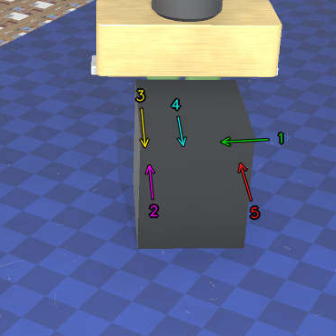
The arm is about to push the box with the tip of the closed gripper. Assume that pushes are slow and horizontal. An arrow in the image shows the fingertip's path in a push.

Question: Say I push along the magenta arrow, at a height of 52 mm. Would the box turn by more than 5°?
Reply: Yes
